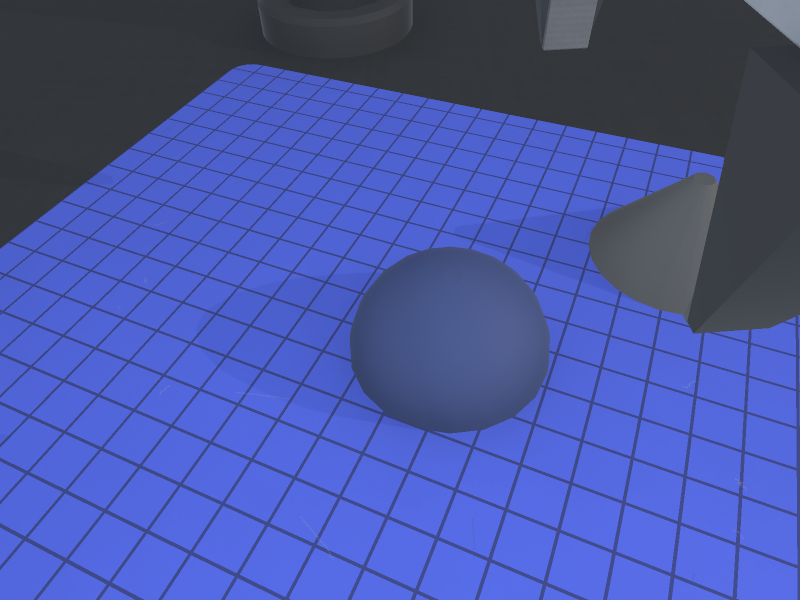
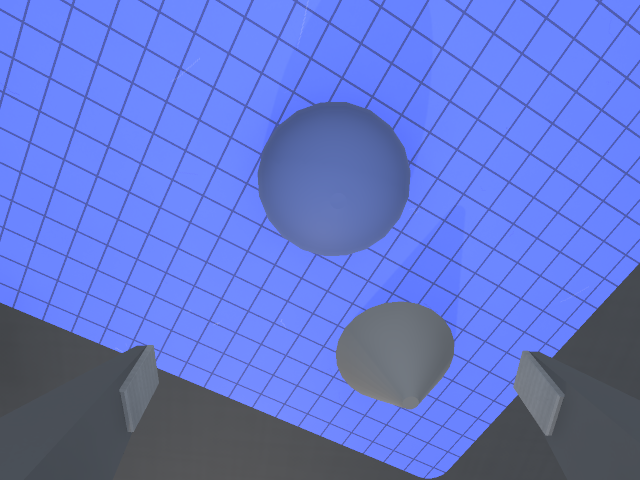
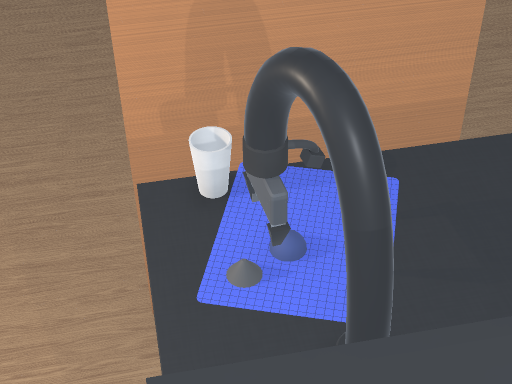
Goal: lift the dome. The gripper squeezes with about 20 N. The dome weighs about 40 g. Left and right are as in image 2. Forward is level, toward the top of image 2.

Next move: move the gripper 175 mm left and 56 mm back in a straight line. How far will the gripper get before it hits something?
About 82 mm
